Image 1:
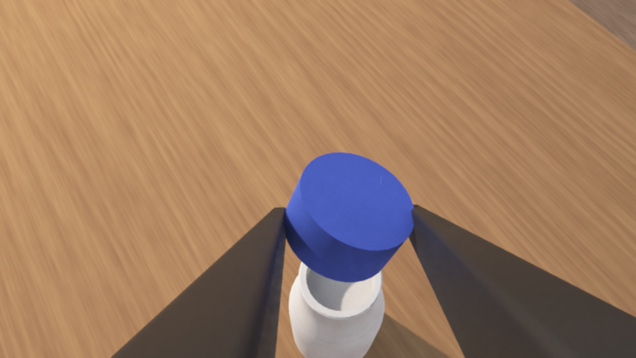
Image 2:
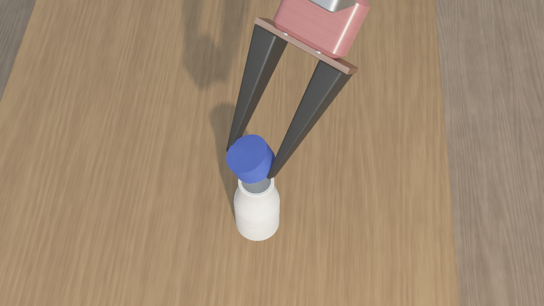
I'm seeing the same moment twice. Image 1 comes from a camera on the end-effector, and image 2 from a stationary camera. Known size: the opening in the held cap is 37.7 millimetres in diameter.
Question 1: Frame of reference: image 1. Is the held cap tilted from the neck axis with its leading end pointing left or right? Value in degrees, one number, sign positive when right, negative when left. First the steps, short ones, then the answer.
Leading end at (337, 232)
20 mm back along its center line: (358, 197)
If it were straight, that would be at (340, 207)
The difference has a component of 17.5 px right
At about 3.06 px/mm, that's 17.5 / 3.06 = 5.7 mm
Its rear end leans asin(5.7 / 20) = 17° that way, so its leading end points left
So: -17
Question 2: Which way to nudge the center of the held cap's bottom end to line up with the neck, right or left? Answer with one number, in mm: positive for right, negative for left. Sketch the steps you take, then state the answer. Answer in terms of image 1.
Leading end at (337, 232), neck at (340, 276)
Gap along the axis ≈ 38.8 mm
Pushed straight on, it lands at (333, 268)
Its miss has a component of 7.7 px left
Scale that way ≈ 2.35 px/mm
Offset = 7.7 / 2.35 = 3.3 mm
So: 3.3
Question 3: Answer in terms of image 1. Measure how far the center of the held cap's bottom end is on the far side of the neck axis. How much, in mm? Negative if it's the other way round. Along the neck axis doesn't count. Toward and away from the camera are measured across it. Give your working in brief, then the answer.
Image 1: leading end at (337, 232), neck at (340, 276)
Image 2: leading end at (255, 164), neck at (256, 180)
Let g be the gap along the axis, d the offset away from image 1's camera, and s the offset to the right in image 1
s ≈ -3.3 mm
In image 1 it looks 15.3 mm out along the axis: 0.32 g + 0.95 d + 0.02 s = 15.3
In image 2 it looks 15.0 mm out along the axis: 0.49 g - 0.58 d + 0.65 s = 15.0
Solving: g = 38.7 mm, d = 3.1 mm
So: 3.1
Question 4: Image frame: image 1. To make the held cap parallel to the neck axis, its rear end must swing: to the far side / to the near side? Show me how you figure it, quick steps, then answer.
Leading end at (337, 232)
20 mm back along its center line: (358, 197)
If it were straight, that would be at (340, 207)
The difference has a component of 13.8 px to the far side
At about 2.73 px/mm, that's 13.8 / 2.73 = 5.1 mm
Its rear end leans asin(5.1 / 20) = 15° that way, so its leading end points to the near side
So: near side
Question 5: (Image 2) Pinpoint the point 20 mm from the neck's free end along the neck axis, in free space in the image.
(255, 170)
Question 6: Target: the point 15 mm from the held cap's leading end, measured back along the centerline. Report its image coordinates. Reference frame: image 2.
(248, 156)
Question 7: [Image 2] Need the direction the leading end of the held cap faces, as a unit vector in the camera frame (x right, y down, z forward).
[0.38, 0.51, 0.77]
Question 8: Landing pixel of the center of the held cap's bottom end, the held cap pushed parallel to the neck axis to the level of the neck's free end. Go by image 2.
(256, 184)
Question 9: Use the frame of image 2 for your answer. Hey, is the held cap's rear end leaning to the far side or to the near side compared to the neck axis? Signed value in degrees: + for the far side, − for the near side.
3
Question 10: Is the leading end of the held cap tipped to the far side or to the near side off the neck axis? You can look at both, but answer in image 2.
near side
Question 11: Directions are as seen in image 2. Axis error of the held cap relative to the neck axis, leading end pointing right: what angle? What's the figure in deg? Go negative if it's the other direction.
22
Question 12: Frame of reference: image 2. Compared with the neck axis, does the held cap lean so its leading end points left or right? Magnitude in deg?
22 degrees right
